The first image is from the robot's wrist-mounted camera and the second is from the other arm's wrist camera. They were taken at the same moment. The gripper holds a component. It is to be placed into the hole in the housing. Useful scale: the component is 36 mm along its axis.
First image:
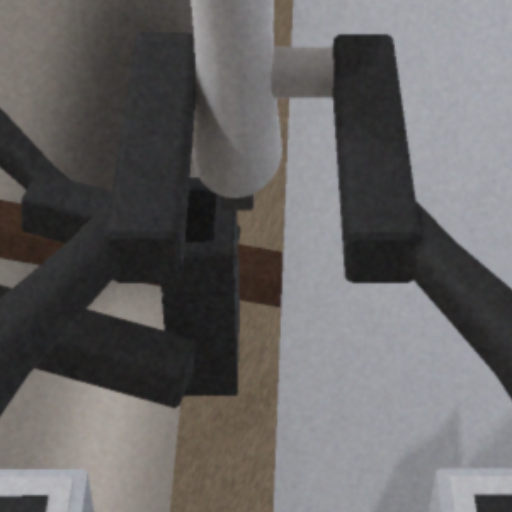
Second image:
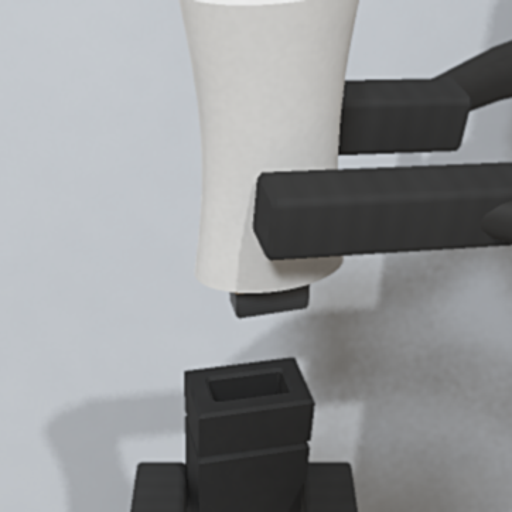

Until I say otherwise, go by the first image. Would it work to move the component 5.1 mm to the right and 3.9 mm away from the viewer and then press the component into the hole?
No. That move goes the wrong way. Tilt the component's tail end 3° toward the viewer, pivoting on its tip. Move the component 5.1 mm to the left and 3.9 mm away from the viewer. Then slide it straight in.
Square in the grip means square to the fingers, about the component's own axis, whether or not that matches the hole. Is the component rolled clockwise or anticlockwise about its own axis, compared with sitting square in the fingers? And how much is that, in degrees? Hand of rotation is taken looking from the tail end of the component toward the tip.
1° clockwise
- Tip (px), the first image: [238, 187]
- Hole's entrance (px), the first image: [198, 213]
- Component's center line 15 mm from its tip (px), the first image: [235, 82]
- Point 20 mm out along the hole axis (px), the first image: [192, 85]
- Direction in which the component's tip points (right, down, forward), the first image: [0.00, 0.84, 0.55]
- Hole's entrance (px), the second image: [248, 384]
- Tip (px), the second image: [269, 304]
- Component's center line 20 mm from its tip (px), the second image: [270, 148]
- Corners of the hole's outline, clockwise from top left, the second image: [207, 378], [281, 369], [290, 390], [214, 400]
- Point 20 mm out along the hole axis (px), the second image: [255, 239]
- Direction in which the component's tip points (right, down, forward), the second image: [0.01, 0.67, 0.74]
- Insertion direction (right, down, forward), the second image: [-0.03, 0.69, 0.73]
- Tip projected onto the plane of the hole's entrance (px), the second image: [266, 354]
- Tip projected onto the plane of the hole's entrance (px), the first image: [240, 232]
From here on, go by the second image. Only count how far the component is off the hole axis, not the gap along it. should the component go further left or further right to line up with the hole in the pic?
further left
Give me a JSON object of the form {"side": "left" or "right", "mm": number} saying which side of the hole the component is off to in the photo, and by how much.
{"side": "right", "mm": 2.0}
